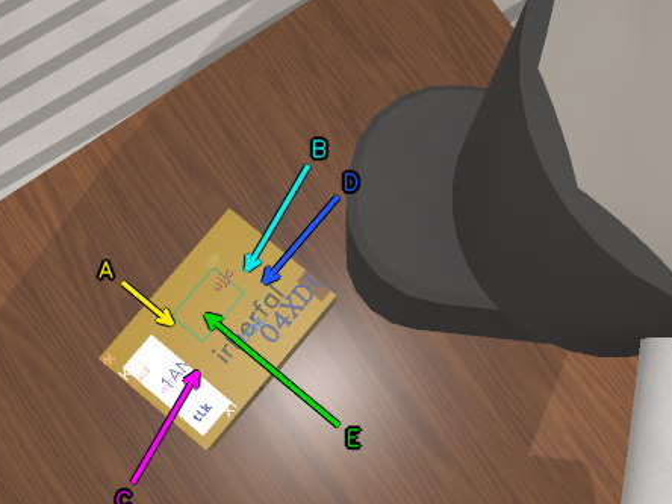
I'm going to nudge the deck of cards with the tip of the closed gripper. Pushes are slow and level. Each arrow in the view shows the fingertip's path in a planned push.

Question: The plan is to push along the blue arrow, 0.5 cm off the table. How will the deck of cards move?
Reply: It slides along with almost no turn.
